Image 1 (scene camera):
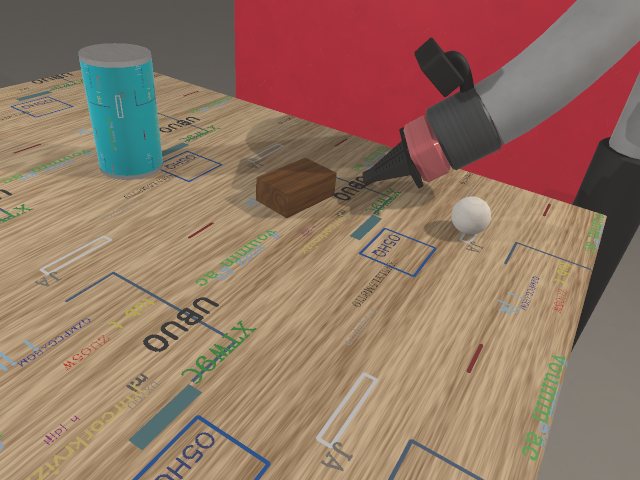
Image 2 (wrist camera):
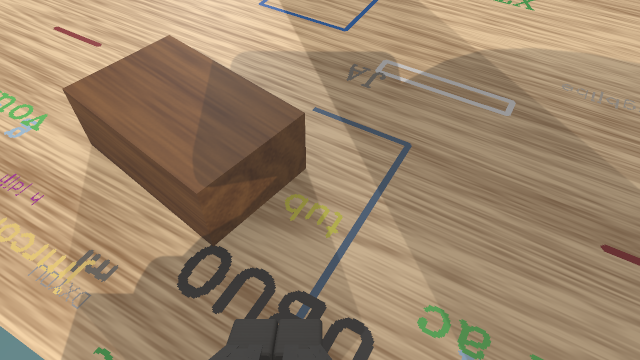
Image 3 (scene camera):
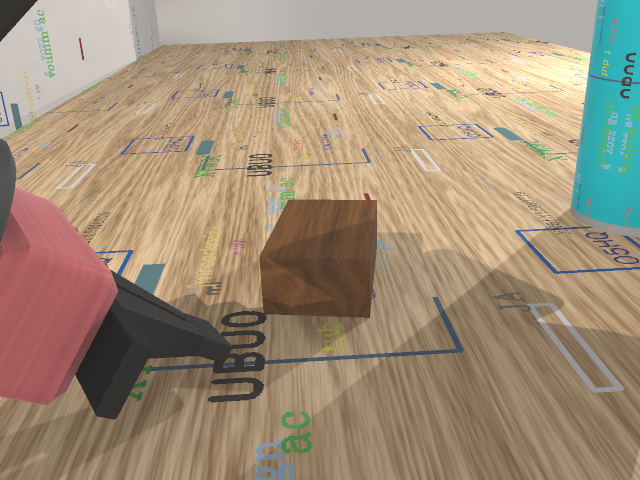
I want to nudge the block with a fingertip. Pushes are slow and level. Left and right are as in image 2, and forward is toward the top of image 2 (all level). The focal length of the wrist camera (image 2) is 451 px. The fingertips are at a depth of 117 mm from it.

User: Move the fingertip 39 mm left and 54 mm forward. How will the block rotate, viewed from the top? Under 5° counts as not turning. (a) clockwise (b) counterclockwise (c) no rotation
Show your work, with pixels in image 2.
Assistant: The push goes from (278, 330) to (173, 173).
In image 2, it goes mostly up.
The center of mass is at (189, 130). Projected to the push's height, it's at (191, 137).
The push's line passes left of the center of mass.
Pushing up, left of the center of mass, turns it clockwise.
Answer: a

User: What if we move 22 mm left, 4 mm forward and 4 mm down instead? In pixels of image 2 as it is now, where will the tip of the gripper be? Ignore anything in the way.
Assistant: (198, 320)

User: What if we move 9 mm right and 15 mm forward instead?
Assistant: (314, 279)

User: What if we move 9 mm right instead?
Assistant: (312, 330)

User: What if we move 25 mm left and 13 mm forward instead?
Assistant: (190, 284)
